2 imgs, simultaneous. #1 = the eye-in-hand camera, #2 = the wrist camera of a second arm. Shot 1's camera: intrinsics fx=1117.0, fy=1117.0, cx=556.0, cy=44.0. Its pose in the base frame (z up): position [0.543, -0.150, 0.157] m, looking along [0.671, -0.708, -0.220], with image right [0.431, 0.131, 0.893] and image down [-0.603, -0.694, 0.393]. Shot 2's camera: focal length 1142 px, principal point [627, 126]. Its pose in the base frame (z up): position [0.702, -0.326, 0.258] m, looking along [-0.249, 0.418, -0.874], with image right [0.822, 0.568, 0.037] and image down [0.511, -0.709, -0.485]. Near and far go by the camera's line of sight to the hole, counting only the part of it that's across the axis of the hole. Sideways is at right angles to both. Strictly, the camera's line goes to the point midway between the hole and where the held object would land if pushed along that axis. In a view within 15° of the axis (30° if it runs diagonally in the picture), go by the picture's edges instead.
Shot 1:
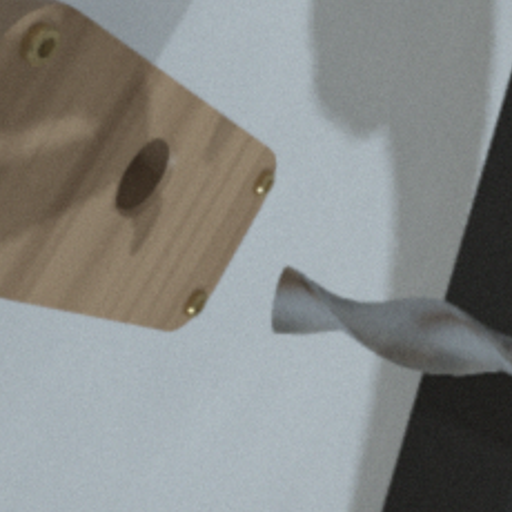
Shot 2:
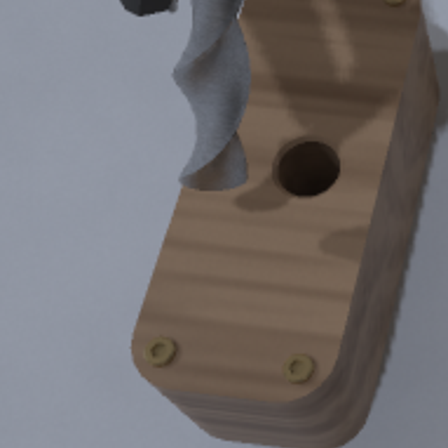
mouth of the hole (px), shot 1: [147, 176]
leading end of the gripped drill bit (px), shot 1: [281, 299]
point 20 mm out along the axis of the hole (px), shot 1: [268, 239]
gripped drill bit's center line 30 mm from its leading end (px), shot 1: [472, 345]
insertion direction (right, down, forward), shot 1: [-0.89, -0.39, 0.22]
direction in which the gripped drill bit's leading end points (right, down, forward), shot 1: [-0.94, -0.14, 0.31]
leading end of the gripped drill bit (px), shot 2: [213, 178]
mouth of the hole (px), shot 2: [308, 166]
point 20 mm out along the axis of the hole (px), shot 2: [281, 108]
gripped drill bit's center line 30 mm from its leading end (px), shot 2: [211, 52]
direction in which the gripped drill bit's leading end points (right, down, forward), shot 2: [-0.27, 0.58, 0.77]
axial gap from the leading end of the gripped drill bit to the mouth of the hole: 20.9 mm
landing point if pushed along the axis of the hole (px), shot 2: [248, 234]
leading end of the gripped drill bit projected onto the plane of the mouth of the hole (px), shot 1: [163, 236]
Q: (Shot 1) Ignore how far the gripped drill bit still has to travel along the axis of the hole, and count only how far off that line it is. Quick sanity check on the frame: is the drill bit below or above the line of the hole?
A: Below
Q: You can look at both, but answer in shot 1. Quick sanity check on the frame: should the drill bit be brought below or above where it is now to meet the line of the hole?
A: Above
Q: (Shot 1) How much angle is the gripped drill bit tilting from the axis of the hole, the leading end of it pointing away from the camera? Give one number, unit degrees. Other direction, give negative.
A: 10
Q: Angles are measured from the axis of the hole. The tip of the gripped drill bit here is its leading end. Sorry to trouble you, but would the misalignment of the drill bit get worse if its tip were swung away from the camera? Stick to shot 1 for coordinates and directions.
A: Yes
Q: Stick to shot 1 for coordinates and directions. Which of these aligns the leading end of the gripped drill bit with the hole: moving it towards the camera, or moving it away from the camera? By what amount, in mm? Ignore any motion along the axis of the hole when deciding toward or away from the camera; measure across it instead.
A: towards, 13.8 mm
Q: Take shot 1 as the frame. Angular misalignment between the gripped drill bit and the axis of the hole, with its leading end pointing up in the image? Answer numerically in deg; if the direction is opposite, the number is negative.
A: -12
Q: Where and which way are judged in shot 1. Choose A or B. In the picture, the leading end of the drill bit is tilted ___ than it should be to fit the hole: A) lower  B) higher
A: A
